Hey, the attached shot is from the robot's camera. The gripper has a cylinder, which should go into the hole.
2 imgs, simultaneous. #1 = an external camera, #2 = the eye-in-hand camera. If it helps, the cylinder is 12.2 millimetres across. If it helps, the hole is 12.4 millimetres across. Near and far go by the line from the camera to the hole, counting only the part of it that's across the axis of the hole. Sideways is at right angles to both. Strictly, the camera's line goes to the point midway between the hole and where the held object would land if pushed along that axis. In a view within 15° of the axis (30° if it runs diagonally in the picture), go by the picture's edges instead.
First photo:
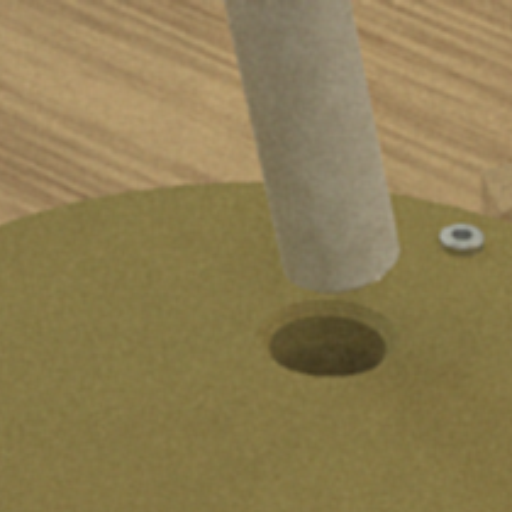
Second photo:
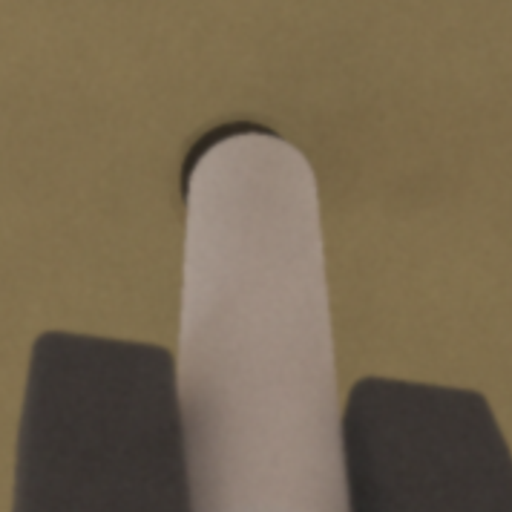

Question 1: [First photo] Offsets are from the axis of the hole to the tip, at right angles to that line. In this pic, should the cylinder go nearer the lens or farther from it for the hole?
Nearer
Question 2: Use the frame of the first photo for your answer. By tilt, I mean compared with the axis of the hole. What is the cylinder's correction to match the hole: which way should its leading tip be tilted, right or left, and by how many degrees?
Left, 11.7 degrees
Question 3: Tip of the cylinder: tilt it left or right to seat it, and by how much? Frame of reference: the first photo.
Left by 11.7°
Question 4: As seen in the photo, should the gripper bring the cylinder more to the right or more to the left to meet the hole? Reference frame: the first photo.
It should bring it more to the left.
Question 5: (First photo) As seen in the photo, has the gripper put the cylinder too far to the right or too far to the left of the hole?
It has put it too far to the right.
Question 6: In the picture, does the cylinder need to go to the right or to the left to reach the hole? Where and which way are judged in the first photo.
It needs to go to the left.
